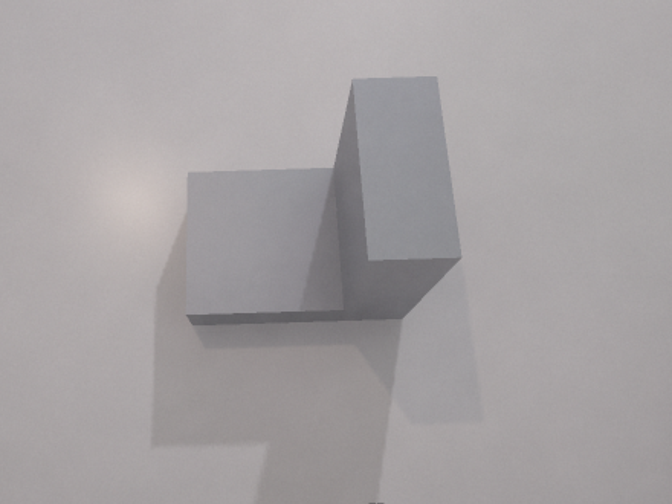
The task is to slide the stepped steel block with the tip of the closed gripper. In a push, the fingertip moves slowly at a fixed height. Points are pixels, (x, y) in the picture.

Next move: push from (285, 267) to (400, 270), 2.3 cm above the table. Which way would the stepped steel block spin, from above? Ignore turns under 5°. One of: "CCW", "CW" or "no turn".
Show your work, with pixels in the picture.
In the picture, it goes mostly right.
The center of mass is at (335, 227).
The push's line passes below the center of mass.
Pushing right, below the center of mass, turns it counterclockwise.
Answer: CCW
